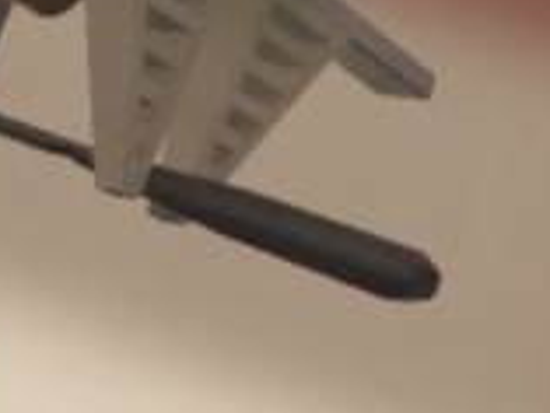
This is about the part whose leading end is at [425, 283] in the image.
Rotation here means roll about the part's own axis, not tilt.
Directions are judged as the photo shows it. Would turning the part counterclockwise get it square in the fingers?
No
